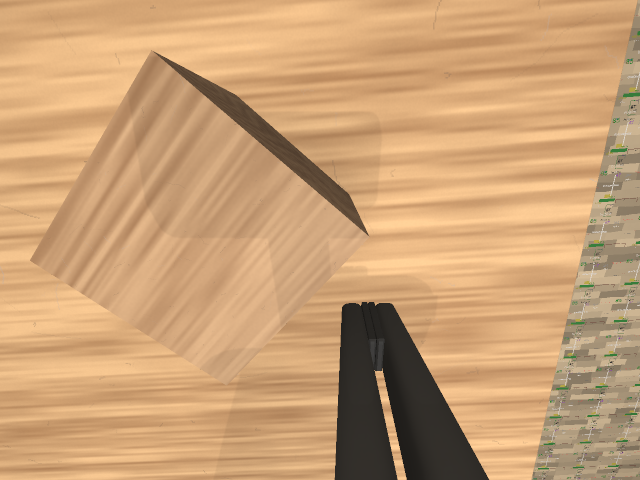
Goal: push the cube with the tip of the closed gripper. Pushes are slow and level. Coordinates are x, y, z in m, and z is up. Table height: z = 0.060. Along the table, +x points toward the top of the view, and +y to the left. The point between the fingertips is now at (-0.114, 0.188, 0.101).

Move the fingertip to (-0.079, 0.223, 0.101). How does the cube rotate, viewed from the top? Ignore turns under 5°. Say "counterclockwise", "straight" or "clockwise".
counterclockwise

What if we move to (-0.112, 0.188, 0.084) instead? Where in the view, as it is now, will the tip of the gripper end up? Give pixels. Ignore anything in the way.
(361, 289)

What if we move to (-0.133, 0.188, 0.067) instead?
(355, 310)
